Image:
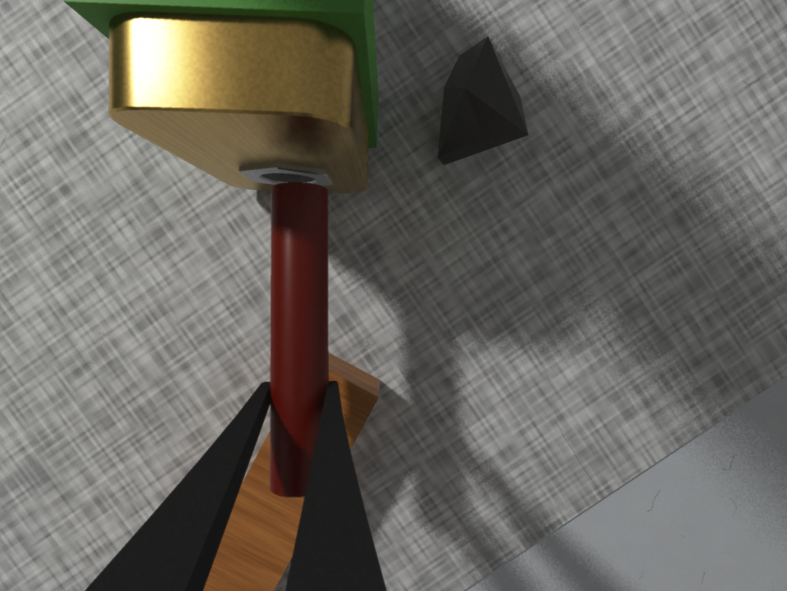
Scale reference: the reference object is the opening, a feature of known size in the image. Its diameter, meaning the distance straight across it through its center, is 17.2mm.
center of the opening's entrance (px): (288, 179)
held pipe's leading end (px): (300, 190)
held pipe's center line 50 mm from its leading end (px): (299, 356)
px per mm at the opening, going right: 3.2

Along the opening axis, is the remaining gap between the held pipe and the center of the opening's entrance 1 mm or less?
no
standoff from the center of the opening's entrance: 5.2 mm
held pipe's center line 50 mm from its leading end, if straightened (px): (296, 354)
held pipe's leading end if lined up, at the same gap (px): (288, 195)
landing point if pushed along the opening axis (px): (300, 172)

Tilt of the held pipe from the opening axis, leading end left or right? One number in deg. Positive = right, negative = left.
-1

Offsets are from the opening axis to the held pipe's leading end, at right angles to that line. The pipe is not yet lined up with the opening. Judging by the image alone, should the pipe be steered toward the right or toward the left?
Toward the left

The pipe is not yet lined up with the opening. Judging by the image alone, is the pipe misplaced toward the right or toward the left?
Toward the right

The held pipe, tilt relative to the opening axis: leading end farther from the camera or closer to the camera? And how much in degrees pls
farther, 6°

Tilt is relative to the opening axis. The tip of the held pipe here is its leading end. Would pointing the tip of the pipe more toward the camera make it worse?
No

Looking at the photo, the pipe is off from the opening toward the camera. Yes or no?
Yes

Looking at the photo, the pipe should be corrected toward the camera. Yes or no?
No
